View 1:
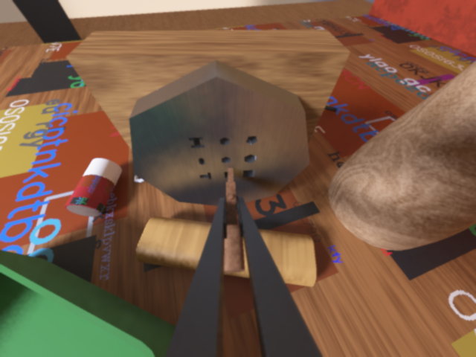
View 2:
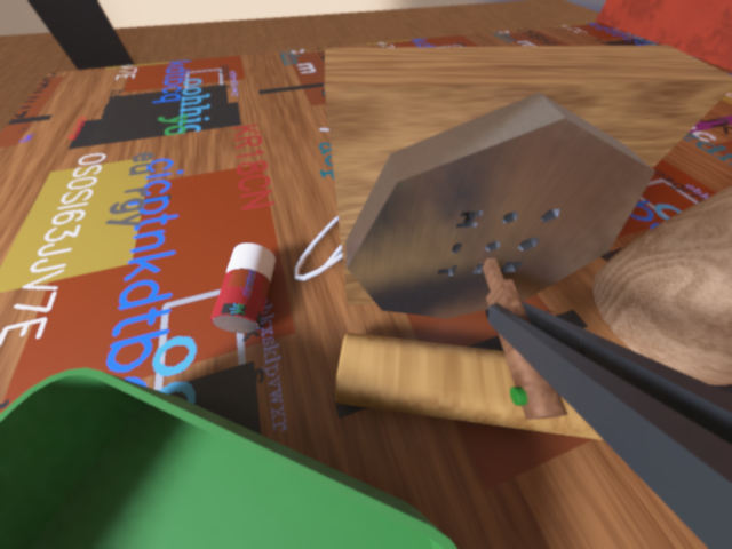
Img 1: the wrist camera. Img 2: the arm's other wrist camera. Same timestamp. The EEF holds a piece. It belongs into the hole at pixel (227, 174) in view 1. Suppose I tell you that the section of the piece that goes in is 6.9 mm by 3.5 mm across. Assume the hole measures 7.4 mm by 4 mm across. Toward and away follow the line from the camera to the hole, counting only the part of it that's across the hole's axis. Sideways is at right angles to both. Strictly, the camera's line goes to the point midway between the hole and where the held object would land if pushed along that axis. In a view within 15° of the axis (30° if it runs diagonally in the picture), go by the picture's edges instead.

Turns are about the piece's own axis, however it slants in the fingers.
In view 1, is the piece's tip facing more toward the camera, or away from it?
Away

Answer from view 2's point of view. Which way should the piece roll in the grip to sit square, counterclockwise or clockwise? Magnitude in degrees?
2° clockwise
